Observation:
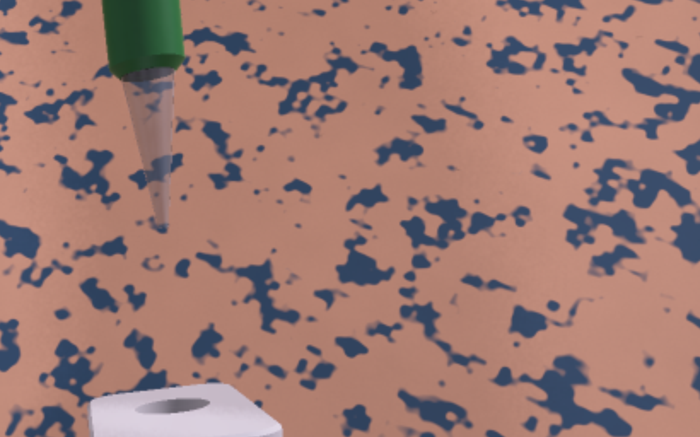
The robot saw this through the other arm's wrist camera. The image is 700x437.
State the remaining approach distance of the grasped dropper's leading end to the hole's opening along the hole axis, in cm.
2.0 cm
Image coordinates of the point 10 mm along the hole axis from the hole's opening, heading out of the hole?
[163, 318]
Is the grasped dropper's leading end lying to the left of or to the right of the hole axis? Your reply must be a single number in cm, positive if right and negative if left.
0.1
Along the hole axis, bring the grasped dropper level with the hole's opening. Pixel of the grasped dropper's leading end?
[180, 403]
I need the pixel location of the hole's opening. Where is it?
[172, 406]
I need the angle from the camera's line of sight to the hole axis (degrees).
79.3
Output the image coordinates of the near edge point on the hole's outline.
[172, 413]
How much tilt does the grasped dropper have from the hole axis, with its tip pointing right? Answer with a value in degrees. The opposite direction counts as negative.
0.1
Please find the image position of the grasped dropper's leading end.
[163, 227]
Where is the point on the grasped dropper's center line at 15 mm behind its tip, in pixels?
[149, 86]
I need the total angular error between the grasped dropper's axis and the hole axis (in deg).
0.2
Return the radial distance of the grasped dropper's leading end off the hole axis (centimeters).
0.1
